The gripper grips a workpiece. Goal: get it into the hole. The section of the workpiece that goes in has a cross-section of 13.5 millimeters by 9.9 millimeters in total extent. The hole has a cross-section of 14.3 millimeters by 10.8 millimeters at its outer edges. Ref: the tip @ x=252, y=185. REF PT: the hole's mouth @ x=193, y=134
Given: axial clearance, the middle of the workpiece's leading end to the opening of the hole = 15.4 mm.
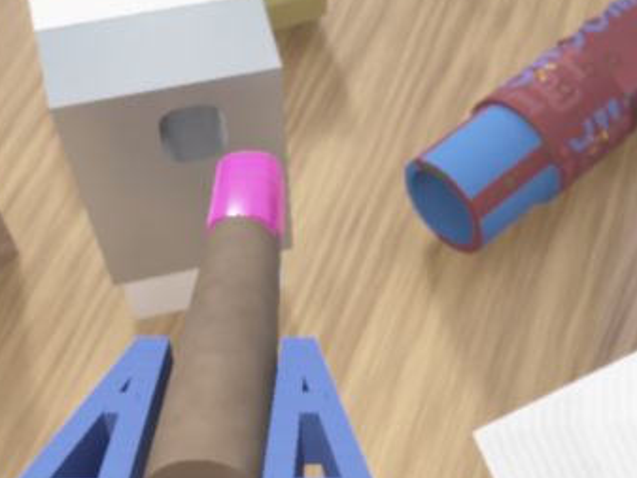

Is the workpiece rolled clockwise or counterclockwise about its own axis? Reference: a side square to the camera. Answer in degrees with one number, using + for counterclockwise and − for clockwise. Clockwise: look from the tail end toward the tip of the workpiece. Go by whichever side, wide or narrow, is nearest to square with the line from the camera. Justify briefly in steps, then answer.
Across its tip, its midline runs from x=222, y=186 to x=282, y=185
Square to the camera, that would run from x=222, y=181 to x=282, y=190
So it's rolled about 13° counterclockwise
=> 13

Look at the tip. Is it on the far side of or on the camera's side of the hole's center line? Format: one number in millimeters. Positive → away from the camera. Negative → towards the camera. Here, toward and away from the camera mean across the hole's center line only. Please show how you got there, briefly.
Tip at x=252, y=185, hole at x=193, y=134
Gap along the axis ≈ 15.4 mm
Pushed straight in, it lands at x=232, y=110
Its miss has a component of 15.0 px towards the camera
Scale that way ≈ 3.85 px/mm
Offset = 15.0 / 3.85 = 3.9 mm
=> -3.9

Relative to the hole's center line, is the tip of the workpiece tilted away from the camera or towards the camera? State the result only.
away

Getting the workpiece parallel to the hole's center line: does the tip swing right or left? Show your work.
Tip at x=252, y=185
50 mm back along its center line: x=218, y=429
If it were straight, that would be at x=329, y=477
The difference has a component of 94.1 px left
At about 7.68 px/mm, that's 94.1 / 7.68 = 12.3 mm
Its tail end leans asin(12.3 / 50) = 14° that way, so its tip points right
=> left

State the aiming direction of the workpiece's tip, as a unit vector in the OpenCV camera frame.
[-0.01, -0.70, 0.71]

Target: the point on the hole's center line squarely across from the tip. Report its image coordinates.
x=211, y=209
